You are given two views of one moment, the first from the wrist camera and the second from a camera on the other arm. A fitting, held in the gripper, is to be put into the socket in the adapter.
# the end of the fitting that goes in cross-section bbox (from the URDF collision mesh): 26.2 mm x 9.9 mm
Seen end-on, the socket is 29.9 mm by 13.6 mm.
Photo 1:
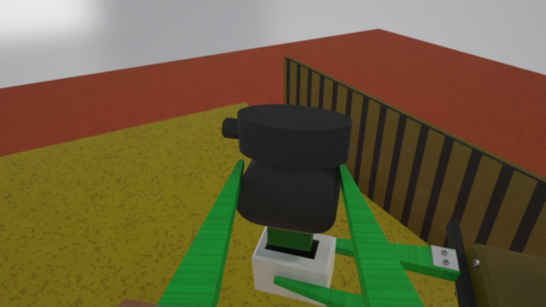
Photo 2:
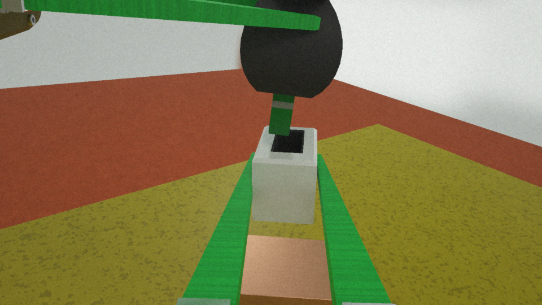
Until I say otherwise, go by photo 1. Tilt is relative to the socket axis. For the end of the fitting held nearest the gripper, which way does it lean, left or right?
right
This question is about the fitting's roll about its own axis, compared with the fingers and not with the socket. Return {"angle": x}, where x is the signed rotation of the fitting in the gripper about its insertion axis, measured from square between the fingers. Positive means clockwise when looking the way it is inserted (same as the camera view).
{"angle": 11}
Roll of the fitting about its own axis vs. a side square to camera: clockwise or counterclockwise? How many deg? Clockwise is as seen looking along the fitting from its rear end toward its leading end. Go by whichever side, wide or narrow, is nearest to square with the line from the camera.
clockwise, 11 deg
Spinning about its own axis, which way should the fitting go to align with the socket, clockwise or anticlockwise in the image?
It should go clockwise.
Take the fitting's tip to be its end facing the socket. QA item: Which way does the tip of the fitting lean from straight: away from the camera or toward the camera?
The tip leans 6° toward the camera.
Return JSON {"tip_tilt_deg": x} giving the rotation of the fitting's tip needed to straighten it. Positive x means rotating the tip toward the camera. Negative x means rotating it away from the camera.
{"tip_tilt_deg": -6}
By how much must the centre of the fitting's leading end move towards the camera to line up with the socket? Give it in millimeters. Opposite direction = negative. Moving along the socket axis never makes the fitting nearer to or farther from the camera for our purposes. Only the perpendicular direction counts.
-5
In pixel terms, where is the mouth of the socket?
(292, 244)
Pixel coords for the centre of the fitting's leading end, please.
(290, 242)
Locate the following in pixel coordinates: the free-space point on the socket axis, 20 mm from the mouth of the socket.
(291, 222)
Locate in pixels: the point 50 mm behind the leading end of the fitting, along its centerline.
(292, 173)
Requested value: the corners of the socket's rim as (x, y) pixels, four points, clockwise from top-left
(272, 232), (317, 241), (313, 258), (266, 248)
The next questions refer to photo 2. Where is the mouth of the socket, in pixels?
(288, 140)
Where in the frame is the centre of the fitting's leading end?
(279, 125)
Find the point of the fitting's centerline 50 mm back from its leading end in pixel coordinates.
(293, 23)
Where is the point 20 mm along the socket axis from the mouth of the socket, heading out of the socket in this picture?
(290, 102)
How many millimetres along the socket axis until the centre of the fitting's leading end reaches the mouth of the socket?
8 mm
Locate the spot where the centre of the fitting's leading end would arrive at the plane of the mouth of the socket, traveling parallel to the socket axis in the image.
(278, 139)
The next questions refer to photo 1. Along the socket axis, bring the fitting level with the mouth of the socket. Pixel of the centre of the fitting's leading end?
(290, 251)
